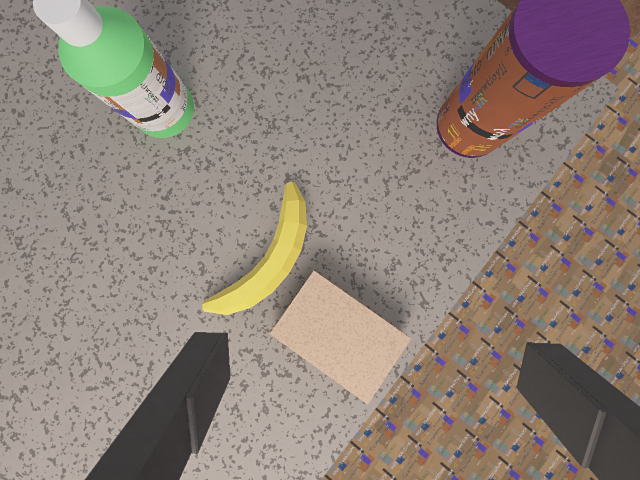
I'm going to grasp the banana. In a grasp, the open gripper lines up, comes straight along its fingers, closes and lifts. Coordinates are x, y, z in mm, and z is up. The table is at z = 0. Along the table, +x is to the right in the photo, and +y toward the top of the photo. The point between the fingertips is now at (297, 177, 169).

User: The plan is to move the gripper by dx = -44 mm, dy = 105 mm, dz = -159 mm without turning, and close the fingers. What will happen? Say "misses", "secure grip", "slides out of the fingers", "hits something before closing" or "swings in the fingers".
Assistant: secure grip

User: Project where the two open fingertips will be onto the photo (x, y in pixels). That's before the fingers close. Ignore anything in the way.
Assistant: (236, 188) and (355, 192)

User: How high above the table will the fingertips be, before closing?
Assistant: 10 mm
